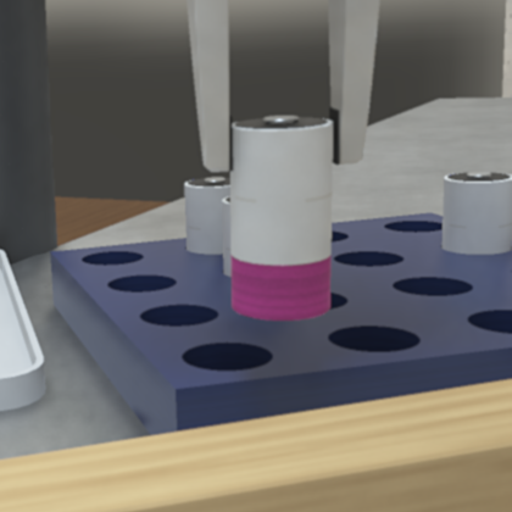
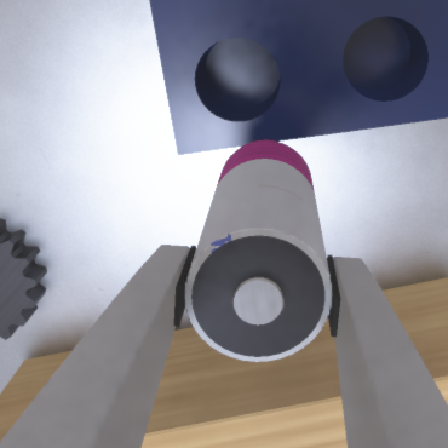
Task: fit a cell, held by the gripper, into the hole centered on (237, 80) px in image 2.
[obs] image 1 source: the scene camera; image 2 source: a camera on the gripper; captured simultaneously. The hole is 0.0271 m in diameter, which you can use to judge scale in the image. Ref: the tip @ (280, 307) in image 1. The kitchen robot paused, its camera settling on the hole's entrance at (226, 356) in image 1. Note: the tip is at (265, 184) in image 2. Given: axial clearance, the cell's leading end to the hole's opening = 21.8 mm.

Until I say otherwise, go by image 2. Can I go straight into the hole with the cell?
Not yet. Shift the cell 9.5 mm left and 25.8 mm up in the image. Then push it straight in.
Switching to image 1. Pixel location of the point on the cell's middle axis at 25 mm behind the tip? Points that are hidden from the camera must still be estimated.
(280, 216)
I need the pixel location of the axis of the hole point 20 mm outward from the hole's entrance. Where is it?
(225, 292)
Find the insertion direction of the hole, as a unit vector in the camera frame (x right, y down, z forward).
[0.07, 0.97, 0.23]
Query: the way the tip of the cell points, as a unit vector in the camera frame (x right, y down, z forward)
[0.06, 0.97, 0.25]
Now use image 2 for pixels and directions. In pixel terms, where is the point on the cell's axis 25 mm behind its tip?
(263, 228)
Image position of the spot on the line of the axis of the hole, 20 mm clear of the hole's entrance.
(230, 92)
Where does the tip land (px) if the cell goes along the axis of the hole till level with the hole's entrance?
(268, 158)
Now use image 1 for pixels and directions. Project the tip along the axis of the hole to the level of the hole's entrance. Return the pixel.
(281, 382)
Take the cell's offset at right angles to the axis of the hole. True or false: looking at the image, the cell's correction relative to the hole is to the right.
False
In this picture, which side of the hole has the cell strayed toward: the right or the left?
It has strayed toward the right.
